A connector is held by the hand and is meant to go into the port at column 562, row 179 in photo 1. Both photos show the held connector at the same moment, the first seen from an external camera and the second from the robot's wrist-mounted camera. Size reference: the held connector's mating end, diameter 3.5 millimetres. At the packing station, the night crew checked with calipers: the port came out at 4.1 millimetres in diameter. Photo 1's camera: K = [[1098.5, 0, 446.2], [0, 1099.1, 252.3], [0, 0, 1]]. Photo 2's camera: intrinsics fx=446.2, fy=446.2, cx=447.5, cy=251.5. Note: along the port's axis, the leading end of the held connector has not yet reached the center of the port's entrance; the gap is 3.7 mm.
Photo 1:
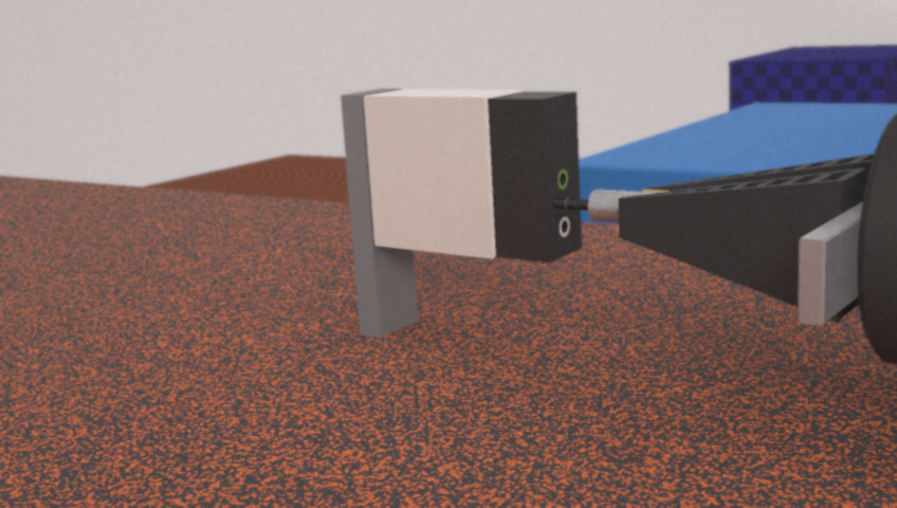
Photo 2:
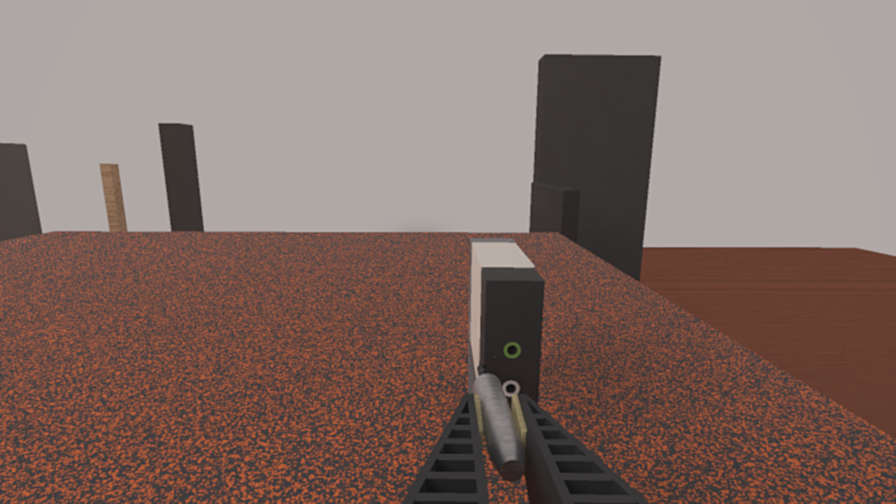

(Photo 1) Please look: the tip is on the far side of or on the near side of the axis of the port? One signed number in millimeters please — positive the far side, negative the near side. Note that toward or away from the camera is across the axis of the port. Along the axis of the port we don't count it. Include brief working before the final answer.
Photo 1: tip at (554, 202), port at (562, 179)
Photo 2: tip at (481, 367), port at (512, 350)
Let g be the gap along the axis, d the offset away from photo 1's camera, and s the offset downward in photo 1
s ≈ 7.7 mm
In photo 1 it looks -2.1 mm out along the axis: 0.86 g + 0.5 d - 0.01 s = -2.1
In photo 2 it looks -12.9 mm across the axis (right is positive): 0.84 d - 0.54 s = -12.9
Solving: g = 3.7 mm, d = -10.4 mm
Answer: -10.4
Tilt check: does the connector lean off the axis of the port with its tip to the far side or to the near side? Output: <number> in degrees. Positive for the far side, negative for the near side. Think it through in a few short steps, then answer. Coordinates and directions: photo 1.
If it were straight, the connector would be seen about 59° from end-on
It's seen about 62° from end-on
Its tail end leans 62 - 59 = 3° to the far side, so its tip points to the near side
Answer: -3
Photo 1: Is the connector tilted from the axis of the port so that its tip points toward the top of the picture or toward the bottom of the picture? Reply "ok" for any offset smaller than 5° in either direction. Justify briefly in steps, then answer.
Tip at (554, 202)
20 mm back along its center line: (612, 206)
If it were straight, that would be at (611, 207)
The difference has a component of 0.7 px toward the top of the picture
At about 3.29 px/mm, that's 0.7 / 3.29 = 0.2 mm
Its tail end leans asin(0.2 / 20) = 1° that way, so its tip points toward the bottom of the picture
Answer: ok
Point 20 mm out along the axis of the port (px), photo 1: (618, 182)
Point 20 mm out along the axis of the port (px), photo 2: (521, 375)
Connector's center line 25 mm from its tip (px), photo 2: (492, 404)
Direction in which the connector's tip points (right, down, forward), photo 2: [-0.06, -0.20, 0.98]
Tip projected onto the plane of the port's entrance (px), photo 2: (480, 363)
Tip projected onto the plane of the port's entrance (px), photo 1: (544, 202)
